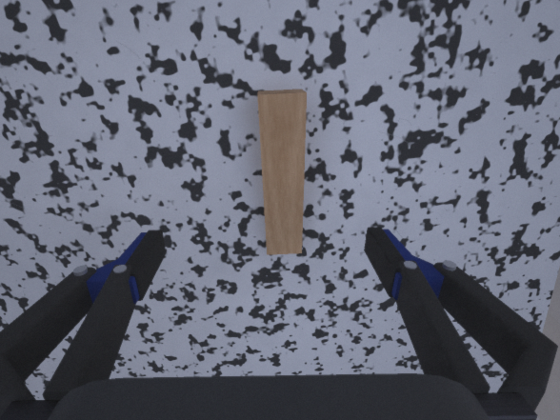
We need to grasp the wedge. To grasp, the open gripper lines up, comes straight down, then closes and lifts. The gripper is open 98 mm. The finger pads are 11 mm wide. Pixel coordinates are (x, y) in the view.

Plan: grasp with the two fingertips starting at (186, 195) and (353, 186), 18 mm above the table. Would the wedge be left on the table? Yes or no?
Yes
